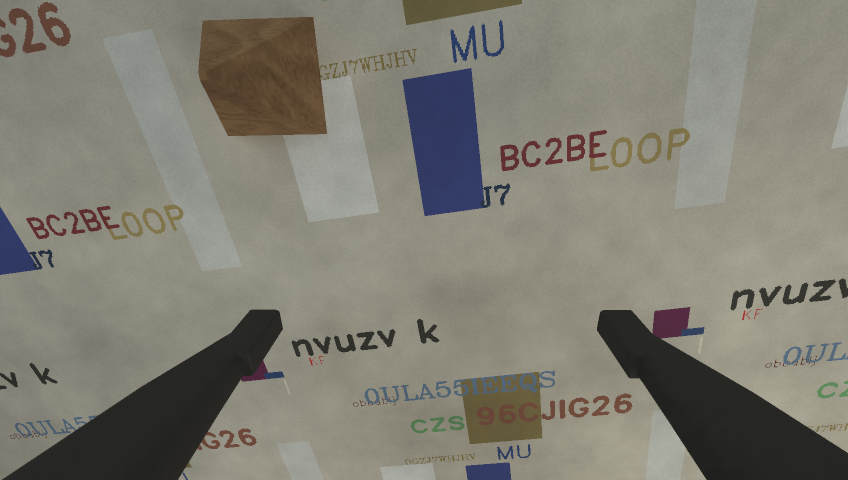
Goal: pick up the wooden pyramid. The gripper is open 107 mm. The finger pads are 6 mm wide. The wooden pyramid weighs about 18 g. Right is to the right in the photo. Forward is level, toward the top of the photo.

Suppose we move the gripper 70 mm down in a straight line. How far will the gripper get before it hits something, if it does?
About 56 mm
